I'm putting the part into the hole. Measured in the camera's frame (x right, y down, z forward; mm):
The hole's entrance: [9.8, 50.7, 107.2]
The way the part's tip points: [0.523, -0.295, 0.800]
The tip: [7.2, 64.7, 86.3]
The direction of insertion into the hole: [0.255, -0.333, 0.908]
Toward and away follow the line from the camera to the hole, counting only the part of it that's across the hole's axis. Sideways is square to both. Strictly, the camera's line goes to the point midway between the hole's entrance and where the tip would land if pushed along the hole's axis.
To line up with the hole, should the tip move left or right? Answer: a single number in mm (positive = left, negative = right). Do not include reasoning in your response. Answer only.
+4.3
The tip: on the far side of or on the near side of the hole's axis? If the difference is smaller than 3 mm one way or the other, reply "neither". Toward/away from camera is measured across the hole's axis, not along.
Far side
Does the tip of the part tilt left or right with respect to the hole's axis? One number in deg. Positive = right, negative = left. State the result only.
+16.7
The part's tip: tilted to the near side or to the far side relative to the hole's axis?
Near side
